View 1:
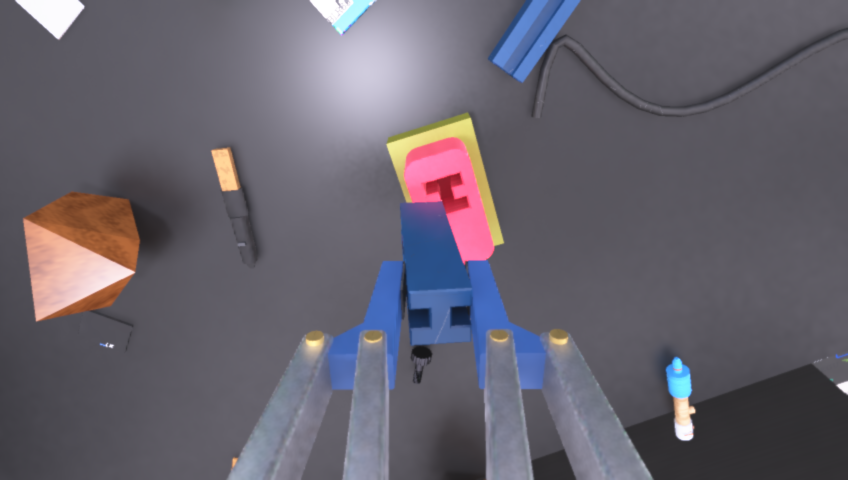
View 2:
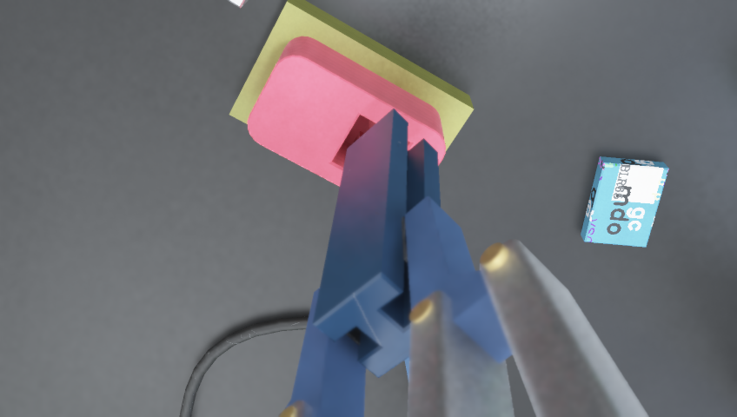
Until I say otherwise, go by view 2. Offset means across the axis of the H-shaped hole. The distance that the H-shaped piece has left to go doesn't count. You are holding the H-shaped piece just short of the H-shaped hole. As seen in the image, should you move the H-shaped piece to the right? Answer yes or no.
No
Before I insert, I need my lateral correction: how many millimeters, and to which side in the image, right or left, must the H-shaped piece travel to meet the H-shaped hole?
7 mm, left
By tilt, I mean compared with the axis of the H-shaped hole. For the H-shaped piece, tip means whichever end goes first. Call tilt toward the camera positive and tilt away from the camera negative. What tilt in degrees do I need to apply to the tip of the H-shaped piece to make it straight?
-4°
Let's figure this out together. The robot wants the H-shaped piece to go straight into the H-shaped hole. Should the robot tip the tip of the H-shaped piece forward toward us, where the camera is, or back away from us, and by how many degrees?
Back away from us, 4 degrees.
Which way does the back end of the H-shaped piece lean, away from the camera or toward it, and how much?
Away from the camera, 4 degrees.
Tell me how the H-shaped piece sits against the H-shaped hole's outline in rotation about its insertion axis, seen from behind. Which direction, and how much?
Clockwise, 16 degrees
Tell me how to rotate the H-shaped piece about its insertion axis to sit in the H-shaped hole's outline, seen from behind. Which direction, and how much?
Counterclockwise, 16 degrees
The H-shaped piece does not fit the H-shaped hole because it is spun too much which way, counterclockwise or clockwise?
clockwise
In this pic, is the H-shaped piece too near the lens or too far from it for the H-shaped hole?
Too near
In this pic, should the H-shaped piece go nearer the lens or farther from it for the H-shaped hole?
Farther
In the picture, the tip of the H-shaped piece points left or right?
right
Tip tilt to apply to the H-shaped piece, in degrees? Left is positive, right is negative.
+2°
